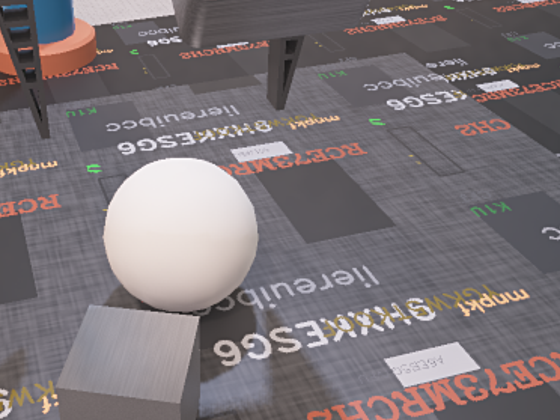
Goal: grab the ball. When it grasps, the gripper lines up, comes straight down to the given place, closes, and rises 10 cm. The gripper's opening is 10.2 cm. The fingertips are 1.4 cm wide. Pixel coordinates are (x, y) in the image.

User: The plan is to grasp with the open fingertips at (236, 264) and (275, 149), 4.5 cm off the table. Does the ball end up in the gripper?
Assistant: No.
